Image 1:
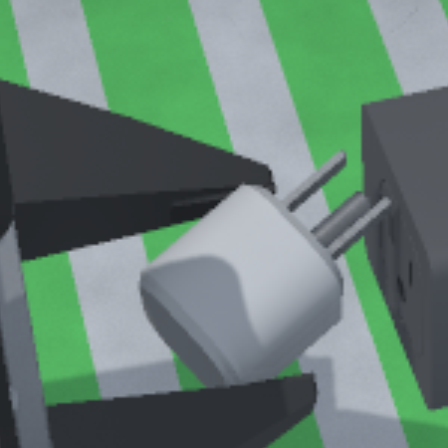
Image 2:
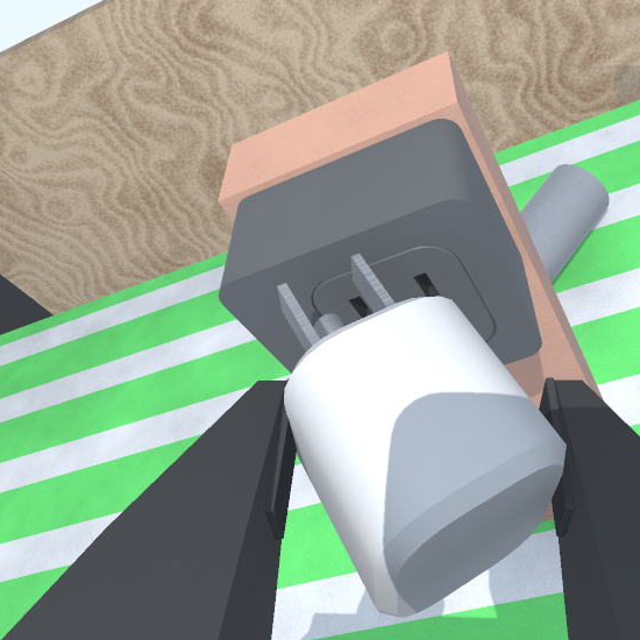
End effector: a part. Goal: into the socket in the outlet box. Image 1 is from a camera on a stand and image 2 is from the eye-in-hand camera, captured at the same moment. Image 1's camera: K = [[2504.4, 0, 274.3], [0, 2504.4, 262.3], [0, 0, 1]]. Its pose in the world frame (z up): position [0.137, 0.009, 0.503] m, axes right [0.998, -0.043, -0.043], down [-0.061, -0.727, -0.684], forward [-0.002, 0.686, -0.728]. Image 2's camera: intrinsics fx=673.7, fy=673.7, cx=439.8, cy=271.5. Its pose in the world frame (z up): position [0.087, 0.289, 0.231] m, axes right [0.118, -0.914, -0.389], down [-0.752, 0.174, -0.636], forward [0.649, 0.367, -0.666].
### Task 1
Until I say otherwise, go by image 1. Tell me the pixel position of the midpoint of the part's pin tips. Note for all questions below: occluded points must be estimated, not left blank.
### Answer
[366, 188]

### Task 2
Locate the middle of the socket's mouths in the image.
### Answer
[401, 268]

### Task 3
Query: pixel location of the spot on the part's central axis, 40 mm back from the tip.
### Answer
[211, 323]

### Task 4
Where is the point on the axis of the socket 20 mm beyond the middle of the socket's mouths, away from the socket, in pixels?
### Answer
[301, 291]

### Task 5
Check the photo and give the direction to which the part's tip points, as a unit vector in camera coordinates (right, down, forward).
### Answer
[0.74, -0.64, 0.19]

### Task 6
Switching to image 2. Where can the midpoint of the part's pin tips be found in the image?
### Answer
[322, 300]

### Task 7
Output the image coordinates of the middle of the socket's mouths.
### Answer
[407, 316]

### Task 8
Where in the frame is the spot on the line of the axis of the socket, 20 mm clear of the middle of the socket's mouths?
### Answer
[412, 408]

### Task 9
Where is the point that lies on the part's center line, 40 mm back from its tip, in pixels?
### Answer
[450, 501]

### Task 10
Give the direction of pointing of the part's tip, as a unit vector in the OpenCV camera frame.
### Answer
[-0.53, -0.66, 0.53]

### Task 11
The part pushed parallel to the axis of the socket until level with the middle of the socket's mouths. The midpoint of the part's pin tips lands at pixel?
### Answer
[323, 282]

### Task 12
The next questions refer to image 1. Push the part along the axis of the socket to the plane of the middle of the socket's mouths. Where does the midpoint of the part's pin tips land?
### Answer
[387, 184]

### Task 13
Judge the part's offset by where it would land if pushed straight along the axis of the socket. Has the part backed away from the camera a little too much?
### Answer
No

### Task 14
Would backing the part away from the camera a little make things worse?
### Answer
No

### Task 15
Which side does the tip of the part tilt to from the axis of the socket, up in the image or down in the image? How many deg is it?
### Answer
Up, 28°

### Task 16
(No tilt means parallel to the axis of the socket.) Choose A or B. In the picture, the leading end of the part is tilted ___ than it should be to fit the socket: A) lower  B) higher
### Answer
B

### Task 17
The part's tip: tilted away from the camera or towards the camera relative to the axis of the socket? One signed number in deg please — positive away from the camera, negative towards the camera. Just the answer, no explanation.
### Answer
4

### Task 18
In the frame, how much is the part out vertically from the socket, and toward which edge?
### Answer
17 mm, toward the top edge

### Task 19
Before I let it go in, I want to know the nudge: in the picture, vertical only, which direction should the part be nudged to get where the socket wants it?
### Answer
Down

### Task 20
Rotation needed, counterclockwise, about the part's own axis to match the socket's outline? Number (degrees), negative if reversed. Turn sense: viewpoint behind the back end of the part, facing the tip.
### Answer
24
